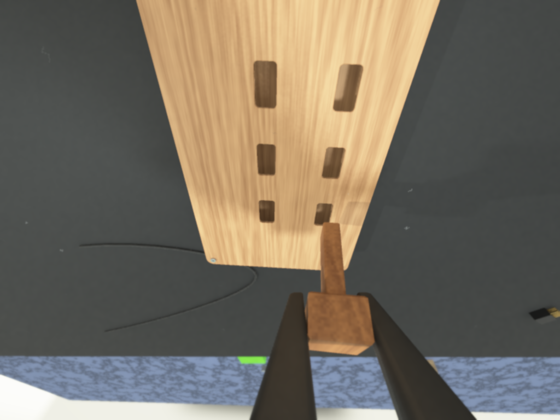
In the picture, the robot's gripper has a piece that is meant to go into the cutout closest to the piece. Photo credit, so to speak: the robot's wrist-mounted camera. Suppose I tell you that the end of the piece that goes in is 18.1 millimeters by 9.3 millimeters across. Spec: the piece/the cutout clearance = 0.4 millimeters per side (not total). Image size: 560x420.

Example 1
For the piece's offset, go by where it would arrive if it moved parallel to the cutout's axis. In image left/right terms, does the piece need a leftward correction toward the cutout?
Yes

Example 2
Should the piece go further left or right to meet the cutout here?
left

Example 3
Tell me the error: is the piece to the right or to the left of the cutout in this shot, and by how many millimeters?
To the right, 2.0 millimeters

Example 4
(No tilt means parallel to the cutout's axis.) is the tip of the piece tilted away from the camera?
no

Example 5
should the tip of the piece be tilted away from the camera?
yes

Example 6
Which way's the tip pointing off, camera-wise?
Toward the camera.

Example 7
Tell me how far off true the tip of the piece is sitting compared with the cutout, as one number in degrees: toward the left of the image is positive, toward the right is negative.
-5.4°
